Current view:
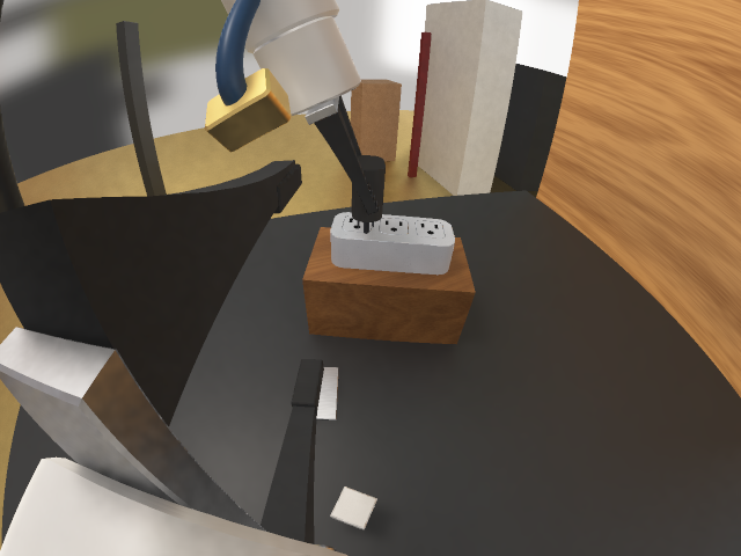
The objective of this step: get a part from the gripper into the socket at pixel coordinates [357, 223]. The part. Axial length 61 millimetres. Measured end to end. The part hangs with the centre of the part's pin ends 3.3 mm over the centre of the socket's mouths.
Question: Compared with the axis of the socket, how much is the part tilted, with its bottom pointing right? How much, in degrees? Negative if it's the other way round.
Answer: 0.0
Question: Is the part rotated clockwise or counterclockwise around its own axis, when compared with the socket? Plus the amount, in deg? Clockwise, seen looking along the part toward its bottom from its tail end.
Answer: Unclear from this view: probably between 3.0° clockwise and 26.0° counterclockwise. A closer look or another angle would help.
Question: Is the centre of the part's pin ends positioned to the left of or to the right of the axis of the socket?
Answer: right
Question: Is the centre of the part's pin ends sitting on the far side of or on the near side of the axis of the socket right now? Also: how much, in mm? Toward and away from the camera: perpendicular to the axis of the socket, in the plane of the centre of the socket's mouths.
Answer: 13.9 mm to the near side
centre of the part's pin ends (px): (365, 228)
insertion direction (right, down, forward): [-0.05, 0.77, 0.63]
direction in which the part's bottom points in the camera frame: [-0.05, 0.77, 0.64]
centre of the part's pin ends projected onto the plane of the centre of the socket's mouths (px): (365, 232)
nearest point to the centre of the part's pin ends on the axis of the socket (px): (357, 220)
